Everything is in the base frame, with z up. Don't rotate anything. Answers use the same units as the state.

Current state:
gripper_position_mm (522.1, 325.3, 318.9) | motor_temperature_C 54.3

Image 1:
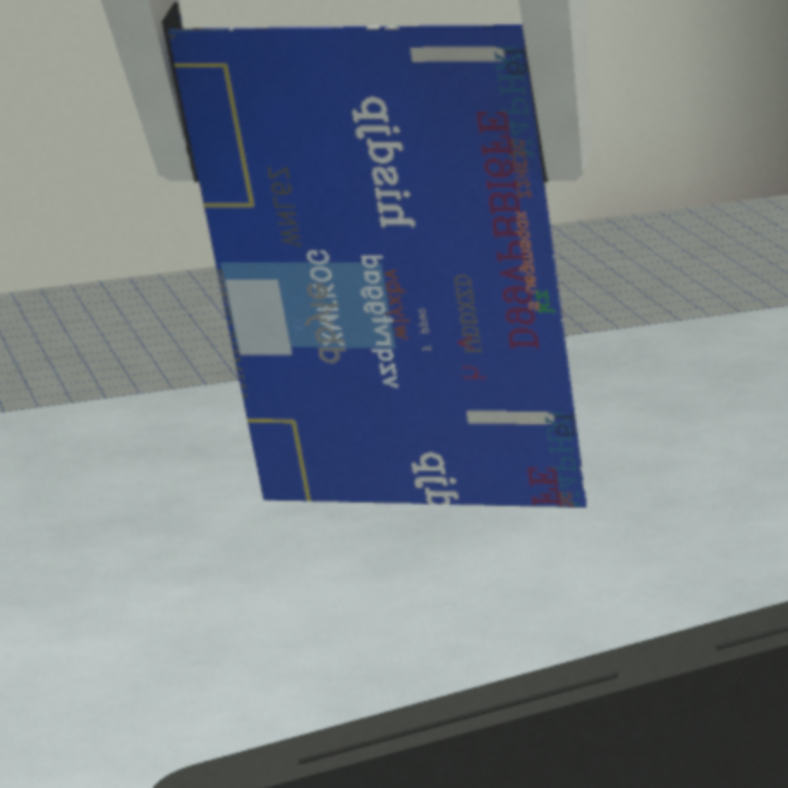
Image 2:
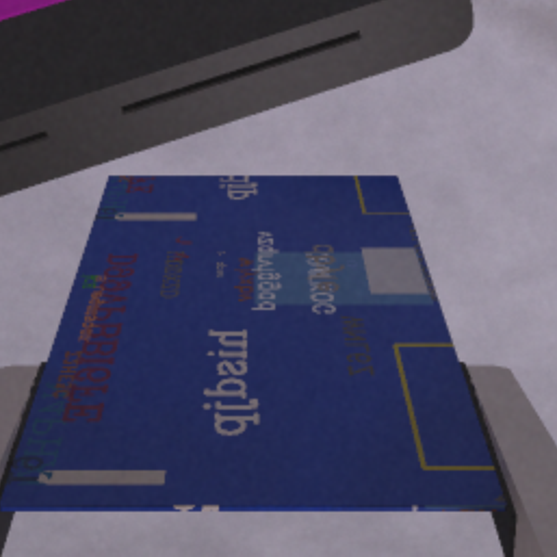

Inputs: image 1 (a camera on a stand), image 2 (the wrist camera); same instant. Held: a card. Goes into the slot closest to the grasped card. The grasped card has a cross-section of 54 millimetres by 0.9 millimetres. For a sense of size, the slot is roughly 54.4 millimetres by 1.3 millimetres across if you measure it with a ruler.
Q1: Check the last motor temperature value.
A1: 54.3 C

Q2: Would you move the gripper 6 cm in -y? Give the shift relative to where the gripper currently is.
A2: (0.0, -60.0, 0.0)
